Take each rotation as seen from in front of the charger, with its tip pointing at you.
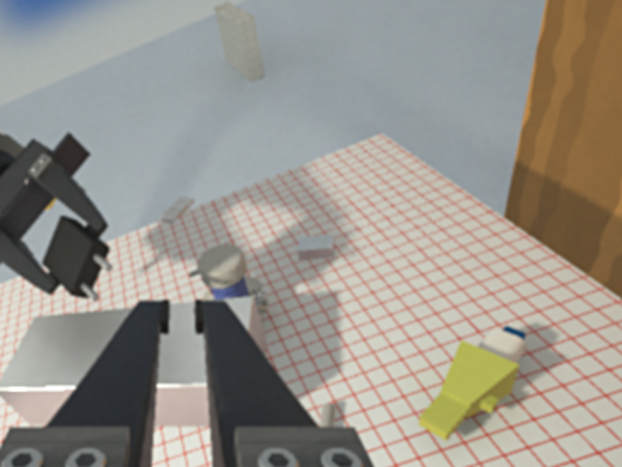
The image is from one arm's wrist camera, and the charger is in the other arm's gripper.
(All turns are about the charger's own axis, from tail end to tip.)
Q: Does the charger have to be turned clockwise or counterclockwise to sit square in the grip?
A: Clockwise
